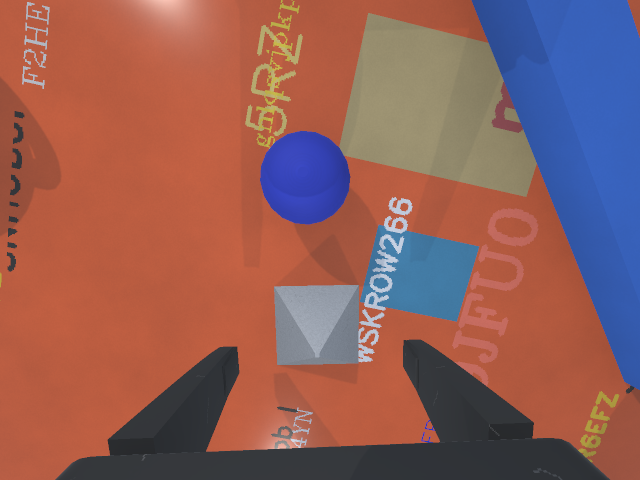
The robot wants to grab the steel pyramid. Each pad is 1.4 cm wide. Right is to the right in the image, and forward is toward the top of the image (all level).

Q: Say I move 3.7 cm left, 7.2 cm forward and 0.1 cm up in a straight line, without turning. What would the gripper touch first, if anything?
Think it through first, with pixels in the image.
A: Path of the gripper's tip: (320, 356) to (238, 207)
Height above the table: 2.5 cm to 2.5 cm
After 7.2 cm, a finger hits the ball at (337, 207).
Answer: The ball
